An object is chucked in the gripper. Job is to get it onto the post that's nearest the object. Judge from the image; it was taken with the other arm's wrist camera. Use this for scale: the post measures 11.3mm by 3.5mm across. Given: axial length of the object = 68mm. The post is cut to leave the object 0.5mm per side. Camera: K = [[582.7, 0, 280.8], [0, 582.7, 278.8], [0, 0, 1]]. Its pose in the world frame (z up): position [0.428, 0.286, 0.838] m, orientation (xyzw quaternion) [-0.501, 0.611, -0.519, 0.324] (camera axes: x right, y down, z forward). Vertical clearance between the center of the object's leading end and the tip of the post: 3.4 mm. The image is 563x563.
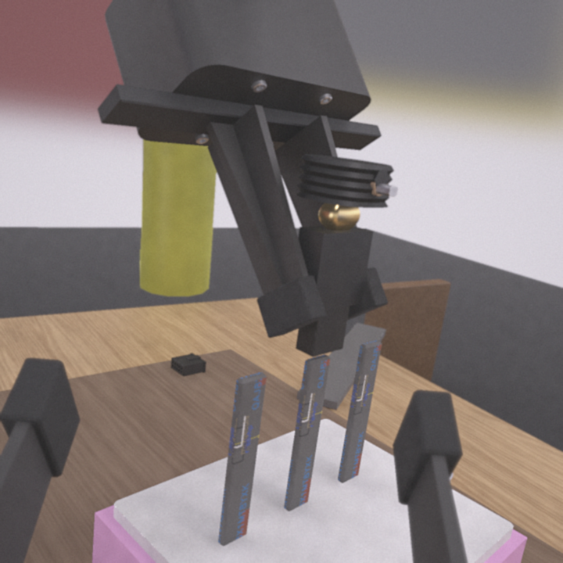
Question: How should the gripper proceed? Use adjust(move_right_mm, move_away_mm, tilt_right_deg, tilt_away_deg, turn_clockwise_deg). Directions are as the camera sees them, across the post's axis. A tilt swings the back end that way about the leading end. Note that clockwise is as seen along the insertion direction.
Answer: adjust(0.0, 0.0, 0, 0, 0)
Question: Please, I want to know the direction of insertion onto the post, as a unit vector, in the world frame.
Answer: [0.00, 0.00, -1.00]
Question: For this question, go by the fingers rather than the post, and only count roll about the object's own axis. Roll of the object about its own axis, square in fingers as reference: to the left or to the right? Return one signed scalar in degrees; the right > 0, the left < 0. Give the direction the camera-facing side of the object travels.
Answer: 0
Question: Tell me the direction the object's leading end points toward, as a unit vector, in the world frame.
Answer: [0.00, 0.00, -1.00]
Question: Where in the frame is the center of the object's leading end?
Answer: [319, 348]
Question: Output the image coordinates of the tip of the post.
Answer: [318, 357]
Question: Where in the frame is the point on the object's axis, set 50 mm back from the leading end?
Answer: [340, 212]
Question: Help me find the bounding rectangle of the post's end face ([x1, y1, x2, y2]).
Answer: [308, 354, 327, 360]
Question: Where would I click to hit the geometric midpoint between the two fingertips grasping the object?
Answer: [330, 320]
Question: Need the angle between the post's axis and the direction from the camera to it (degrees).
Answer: 68 degrees
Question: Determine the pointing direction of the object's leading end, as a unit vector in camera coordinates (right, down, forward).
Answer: [-0.12, 0.96, 0.25]
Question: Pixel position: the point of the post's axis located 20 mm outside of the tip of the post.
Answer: [326, 305]
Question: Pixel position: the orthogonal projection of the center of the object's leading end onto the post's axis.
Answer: [319, 348]
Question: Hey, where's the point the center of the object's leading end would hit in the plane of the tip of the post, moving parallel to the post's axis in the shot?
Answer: [318, 357]
